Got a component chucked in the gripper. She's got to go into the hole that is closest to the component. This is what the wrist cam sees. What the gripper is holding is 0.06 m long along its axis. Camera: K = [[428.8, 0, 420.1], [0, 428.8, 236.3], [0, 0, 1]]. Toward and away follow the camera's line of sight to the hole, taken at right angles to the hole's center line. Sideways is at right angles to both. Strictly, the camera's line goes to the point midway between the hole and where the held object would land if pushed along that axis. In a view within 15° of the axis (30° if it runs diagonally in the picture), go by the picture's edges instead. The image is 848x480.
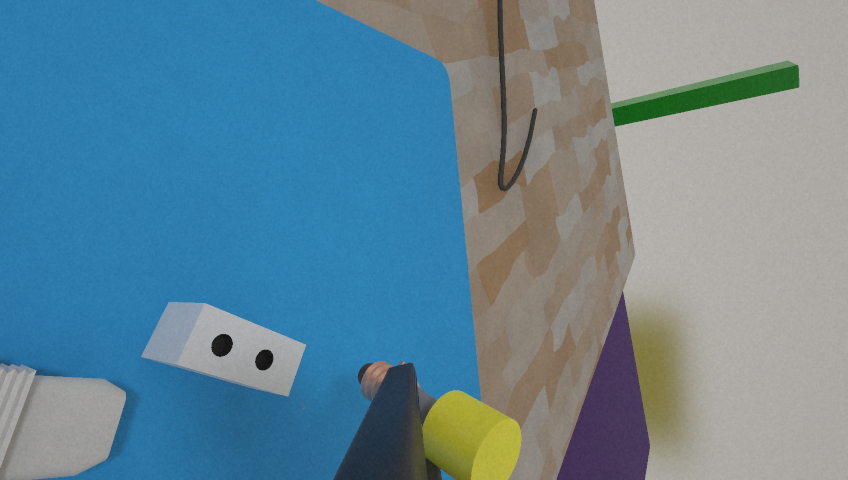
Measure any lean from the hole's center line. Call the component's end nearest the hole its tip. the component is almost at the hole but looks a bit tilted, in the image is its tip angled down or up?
its tip is angled up.
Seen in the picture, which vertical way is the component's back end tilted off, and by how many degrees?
Down, 15°
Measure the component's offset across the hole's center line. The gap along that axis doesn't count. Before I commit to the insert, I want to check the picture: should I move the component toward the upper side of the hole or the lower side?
Move it toward the lower side in the picture.
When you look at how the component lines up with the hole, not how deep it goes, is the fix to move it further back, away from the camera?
No
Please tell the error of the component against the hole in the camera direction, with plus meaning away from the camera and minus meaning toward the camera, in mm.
+3 mm
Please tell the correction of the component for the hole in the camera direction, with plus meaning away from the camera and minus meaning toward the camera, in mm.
-3 mm
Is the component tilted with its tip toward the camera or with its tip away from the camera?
It's tilted 6° with its tip away from the camera.
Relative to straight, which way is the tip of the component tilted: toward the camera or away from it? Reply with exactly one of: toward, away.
away
